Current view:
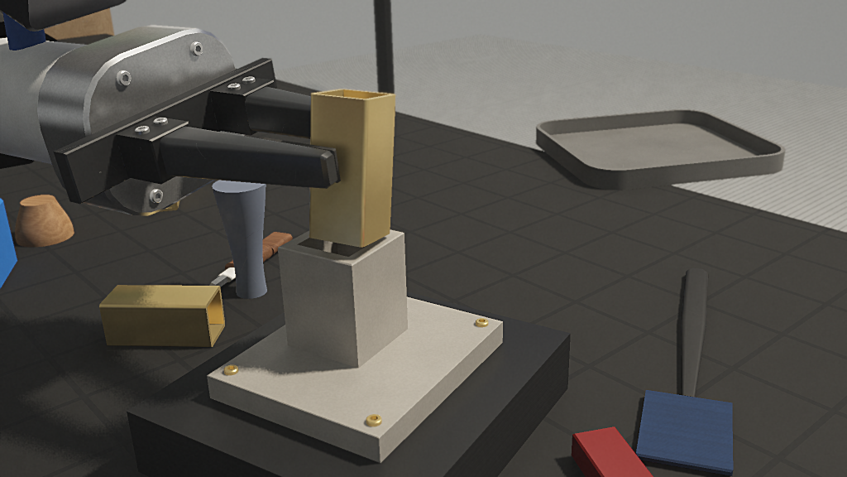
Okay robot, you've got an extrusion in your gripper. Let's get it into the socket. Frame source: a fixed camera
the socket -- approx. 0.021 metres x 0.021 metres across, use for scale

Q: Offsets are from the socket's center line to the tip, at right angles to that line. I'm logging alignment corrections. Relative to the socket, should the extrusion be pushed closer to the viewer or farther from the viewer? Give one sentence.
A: It should be pushed farther from the viewer.
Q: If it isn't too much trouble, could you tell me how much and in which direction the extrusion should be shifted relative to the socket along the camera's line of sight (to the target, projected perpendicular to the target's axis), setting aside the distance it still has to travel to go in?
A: 4.3 mm away from the camera
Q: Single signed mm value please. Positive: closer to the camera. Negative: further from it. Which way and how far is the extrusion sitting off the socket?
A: 4.3
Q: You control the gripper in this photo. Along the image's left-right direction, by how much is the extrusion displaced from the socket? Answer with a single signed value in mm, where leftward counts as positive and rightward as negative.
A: -2.8 mm
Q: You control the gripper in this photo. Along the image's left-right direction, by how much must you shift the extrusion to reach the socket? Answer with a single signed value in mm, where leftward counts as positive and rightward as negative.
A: +2.8 mm
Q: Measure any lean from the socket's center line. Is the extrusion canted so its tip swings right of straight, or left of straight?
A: Left
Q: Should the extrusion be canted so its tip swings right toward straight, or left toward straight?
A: Right
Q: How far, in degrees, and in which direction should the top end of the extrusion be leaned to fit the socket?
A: 5.1° to the left
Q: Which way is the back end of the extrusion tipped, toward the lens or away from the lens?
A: Away from the lens
